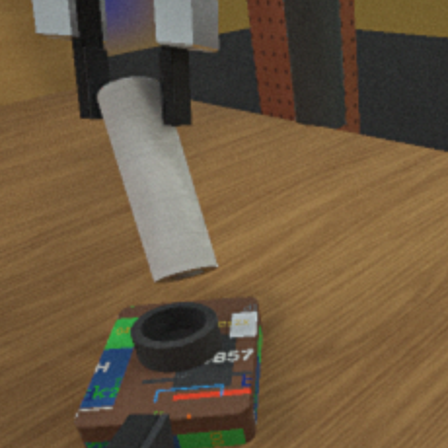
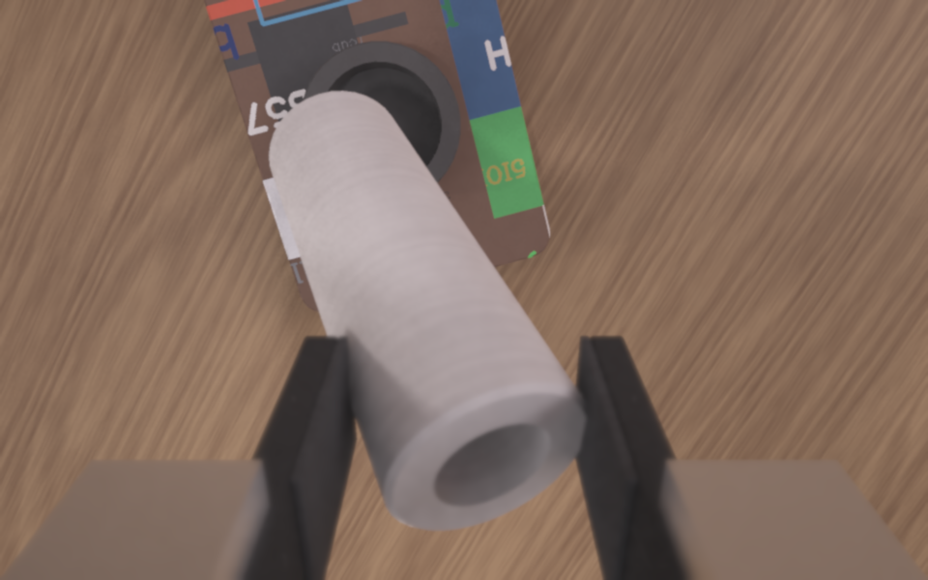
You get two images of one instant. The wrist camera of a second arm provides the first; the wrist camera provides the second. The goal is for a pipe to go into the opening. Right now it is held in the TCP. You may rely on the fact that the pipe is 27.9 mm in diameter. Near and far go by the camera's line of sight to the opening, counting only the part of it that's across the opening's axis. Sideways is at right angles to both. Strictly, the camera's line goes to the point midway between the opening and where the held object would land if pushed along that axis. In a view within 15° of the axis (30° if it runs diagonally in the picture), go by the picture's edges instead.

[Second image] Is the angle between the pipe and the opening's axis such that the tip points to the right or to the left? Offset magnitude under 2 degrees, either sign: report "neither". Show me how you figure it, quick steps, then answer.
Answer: Tip at [337, 154]
50 mm back along its center line: [413, 307]
If it were straight, that would be at [291, 156]
The difference has a component of 110.7 px to the right
At about 6.92 px/mm, that's 110.7 / 6.92 = 16.0 mm
Its tail end leans asin(16.0 / 50) = 19° that way, so its tip points to the left
=> left

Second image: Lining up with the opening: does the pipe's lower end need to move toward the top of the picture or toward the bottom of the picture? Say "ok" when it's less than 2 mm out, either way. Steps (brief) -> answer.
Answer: Tip at [337, 154], opening at [381, 125]
Gap along the axis ≈ 21.4 mm
Pushed straight in, it lands at [348, 154]
Its miss has a component of 29.1 px toward the bottom of the picture
Scale that way ≈ 4.26 px/mm
Offset = 29.1 / 4.26 = 6.8 mm
=> up

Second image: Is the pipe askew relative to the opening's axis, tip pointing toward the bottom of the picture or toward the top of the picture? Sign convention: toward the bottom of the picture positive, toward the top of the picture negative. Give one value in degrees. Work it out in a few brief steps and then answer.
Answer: Tip at [337, 154]
50 mm back along its center line: [413, 307]
If it were straight, that would be at [291, 156]
The difference has a component of 158.8 px toward the bottom of the picture
At about 6.83 px/mm, that's 158.8 / 6.83 = 23.3 mm
Its tail end leans asin(23.3 / 50) = 28° that way, so its tip points toward the top of the picture
=> -28
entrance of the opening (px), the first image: [174, 323]
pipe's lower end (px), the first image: [186, 274]
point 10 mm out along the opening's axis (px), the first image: [169, 304]
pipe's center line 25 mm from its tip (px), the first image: [169, 219]
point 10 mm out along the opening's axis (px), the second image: [378, 123]
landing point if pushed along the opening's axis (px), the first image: [196, 316]
